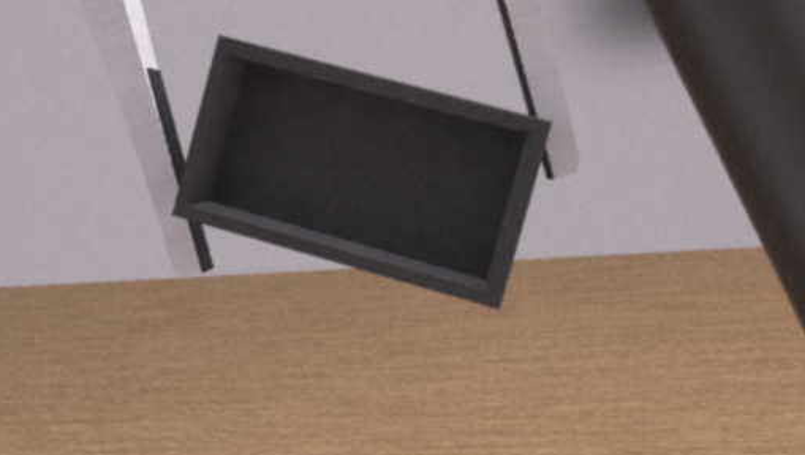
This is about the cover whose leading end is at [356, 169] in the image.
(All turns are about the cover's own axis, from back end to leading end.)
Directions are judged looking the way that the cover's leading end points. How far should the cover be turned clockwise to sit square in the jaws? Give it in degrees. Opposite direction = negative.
31

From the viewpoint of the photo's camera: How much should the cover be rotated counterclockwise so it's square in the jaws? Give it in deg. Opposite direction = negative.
31

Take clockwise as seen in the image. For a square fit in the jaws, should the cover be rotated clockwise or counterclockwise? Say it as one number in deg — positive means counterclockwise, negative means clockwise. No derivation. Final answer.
31

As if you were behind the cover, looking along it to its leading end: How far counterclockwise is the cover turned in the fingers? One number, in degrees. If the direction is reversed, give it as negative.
31
